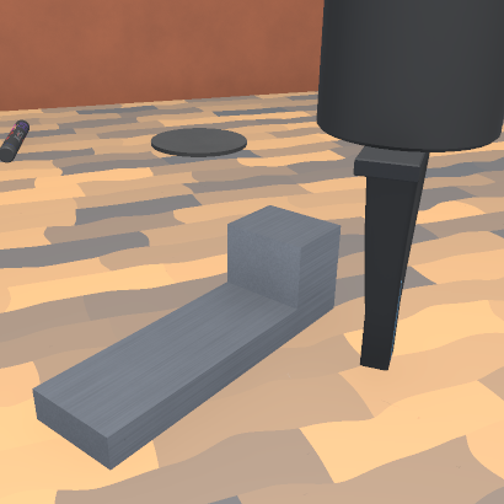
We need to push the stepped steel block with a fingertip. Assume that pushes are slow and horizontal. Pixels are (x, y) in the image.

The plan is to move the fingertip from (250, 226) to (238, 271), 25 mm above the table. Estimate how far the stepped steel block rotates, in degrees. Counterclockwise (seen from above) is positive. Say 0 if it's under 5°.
-10
